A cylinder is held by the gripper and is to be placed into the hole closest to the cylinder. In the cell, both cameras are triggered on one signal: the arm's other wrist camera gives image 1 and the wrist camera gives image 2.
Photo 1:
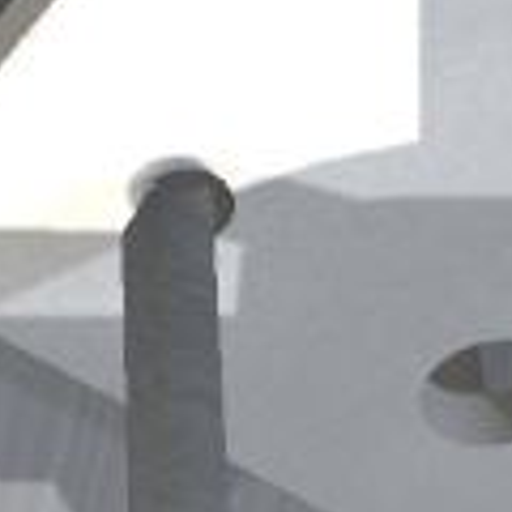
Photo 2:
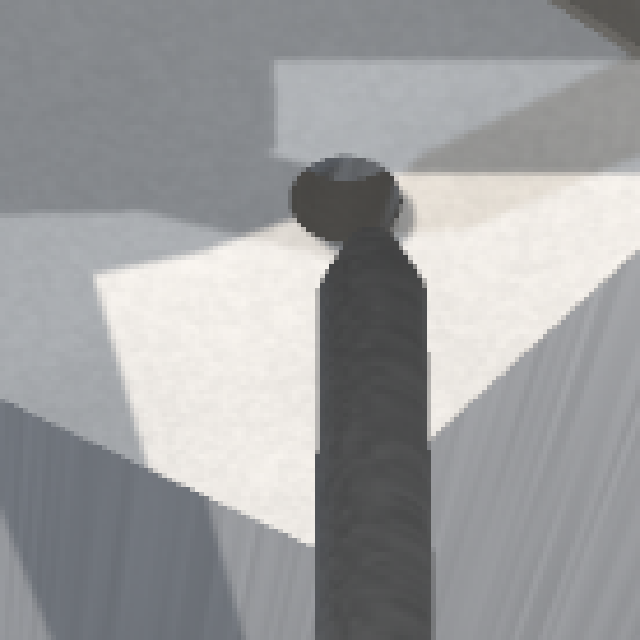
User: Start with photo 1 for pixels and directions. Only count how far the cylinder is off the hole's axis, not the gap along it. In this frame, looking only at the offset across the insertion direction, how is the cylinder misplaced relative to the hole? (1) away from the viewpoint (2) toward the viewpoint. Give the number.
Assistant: 2

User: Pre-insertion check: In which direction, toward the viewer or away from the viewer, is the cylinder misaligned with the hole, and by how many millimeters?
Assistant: Toward the viewer, 2.0 mm

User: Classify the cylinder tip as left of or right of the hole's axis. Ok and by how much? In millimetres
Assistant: Left, 1.4 mm
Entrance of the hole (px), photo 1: (187, 207)
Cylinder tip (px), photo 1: (166, 202)
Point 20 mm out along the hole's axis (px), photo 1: (197, 423)
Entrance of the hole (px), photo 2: (345, 200)
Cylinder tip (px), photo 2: (372, 247)
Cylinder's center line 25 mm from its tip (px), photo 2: (374, 580)
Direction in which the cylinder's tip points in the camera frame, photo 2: [0.00, -0.84, 0.55]
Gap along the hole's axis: 1.8 mm
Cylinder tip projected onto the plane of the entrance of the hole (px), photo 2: (371, 226)
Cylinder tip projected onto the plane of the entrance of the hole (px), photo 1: (165, 184)

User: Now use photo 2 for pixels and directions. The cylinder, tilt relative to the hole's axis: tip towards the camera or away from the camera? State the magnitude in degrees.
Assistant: 0°

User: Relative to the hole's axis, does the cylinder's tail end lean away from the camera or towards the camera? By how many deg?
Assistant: 0°

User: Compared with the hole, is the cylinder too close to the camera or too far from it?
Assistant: Too far

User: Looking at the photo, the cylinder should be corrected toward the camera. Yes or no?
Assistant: Yes
